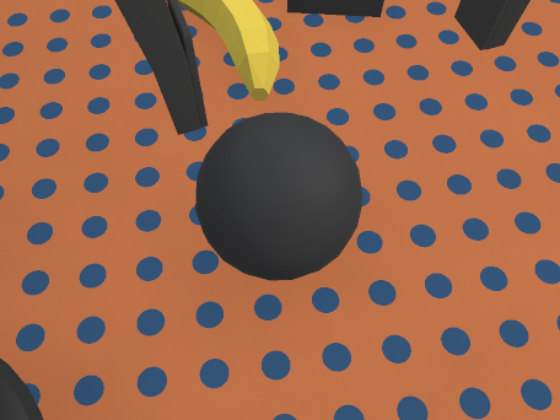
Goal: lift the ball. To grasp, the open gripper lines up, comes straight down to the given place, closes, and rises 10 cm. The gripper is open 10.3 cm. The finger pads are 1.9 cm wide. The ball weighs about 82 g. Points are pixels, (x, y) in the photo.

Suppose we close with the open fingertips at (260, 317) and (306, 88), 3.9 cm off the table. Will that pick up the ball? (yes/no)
yes
